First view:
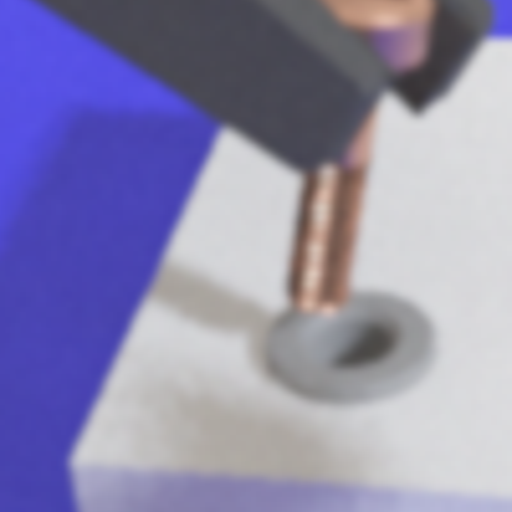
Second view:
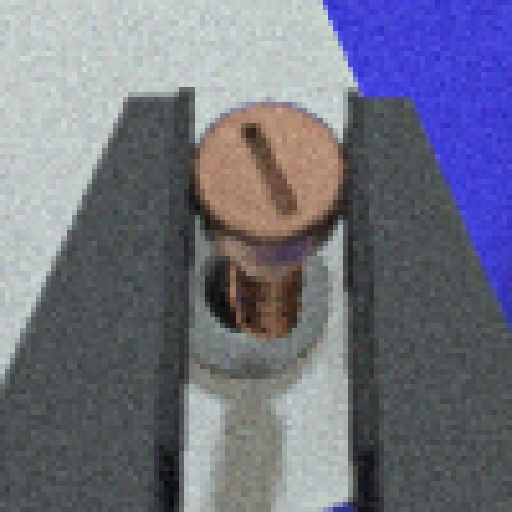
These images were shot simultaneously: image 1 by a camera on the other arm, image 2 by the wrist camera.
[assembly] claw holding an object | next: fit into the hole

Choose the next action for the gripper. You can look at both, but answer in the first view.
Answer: Tilt the object's upper end 12 degrees left and 3 degrees to the near side, pivoting on its tip. Move the object 2.8 mm right and 0.6 mm to the near side. Then guide it straight in.
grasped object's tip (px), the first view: (315, 296)
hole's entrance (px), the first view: (350, 336)
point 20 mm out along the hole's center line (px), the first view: (336, 146)
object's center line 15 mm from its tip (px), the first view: (339, 148)
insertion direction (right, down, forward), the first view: [0.01, 0.82, 0.58]
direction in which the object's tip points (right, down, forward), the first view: [-0.19, 0.84, 0.51]
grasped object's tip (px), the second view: (268, 309)
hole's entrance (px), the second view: (246, 290)
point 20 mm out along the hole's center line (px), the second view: (285, 235)
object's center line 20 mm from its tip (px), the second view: (268, 222)
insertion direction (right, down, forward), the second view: [-0.18, 0.25, 0.95]
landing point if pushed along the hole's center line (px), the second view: (260, 319)
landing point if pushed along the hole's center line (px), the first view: (319, 335)

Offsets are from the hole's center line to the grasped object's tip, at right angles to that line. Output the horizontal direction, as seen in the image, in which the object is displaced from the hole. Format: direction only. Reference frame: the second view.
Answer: right

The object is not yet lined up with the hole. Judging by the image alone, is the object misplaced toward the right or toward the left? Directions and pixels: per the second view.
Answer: Toward the right

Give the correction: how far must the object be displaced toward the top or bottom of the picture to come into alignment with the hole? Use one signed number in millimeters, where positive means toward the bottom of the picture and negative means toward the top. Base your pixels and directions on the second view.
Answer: -2.6 mm

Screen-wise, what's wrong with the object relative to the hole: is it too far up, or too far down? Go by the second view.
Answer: It's too far down on the screen.
